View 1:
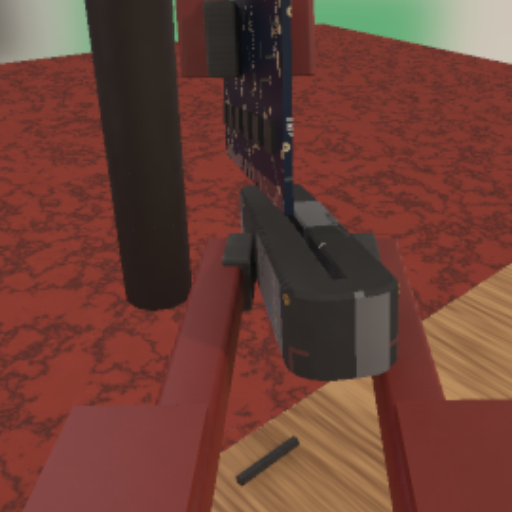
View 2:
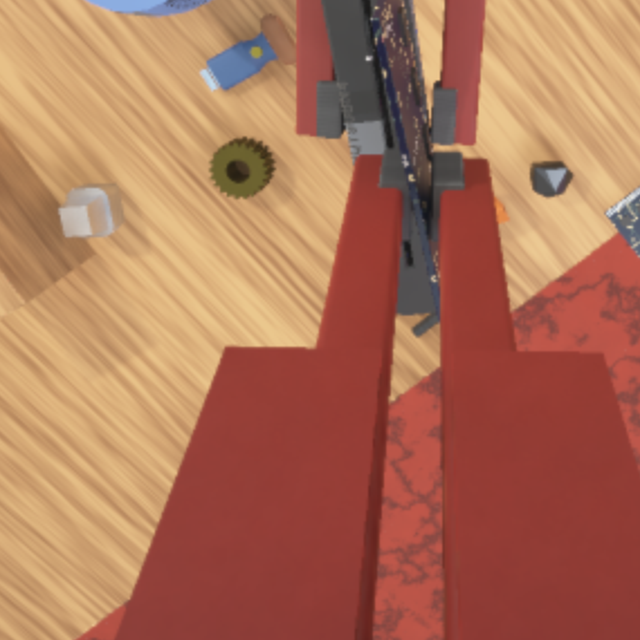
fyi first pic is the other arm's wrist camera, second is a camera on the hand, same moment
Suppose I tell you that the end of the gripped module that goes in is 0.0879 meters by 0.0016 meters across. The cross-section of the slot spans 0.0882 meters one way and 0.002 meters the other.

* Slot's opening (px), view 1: (298, 223)
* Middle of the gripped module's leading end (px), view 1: (251, 177)
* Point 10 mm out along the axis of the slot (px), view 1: (297, 184)
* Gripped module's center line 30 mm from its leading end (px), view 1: (247, 46)
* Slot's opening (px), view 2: (387, 131)
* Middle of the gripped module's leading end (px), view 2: (428, 143)
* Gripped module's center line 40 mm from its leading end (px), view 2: (422, 225)
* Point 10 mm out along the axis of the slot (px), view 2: (385, 147)
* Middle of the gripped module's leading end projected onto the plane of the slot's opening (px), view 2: (428, 123)
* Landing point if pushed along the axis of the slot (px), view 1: (253, 228)
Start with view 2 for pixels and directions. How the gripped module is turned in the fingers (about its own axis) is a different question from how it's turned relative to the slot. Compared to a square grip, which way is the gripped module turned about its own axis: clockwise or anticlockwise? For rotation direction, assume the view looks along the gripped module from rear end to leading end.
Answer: Anticlockwise
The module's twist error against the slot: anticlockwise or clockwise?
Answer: The twist error is anticlockwise.
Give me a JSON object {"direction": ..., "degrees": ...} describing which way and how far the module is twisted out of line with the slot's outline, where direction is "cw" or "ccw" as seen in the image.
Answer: {"direction": "ccw", "degrees": 3}
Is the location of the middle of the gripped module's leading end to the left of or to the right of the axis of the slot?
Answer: Right
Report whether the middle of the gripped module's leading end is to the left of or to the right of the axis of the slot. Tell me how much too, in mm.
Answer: Right, 11 mm
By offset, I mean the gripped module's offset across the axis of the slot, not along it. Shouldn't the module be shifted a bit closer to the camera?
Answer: No
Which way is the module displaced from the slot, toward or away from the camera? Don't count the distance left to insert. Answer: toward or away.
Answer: toward
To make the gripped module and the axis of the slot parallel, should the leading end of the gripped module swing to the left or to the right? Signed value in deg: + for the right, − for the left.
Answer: -2
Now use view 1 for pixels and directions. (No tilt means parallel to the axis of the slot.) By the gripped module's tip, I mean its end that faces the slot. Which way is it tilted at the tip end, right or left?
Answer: left
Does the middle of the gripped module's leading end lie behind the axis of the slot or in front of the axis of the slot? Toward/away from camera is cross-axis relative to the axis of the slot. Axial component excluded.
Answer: In front
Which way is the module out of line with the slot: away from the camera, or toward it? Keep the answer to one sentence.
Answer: It is out of line toward the camera.
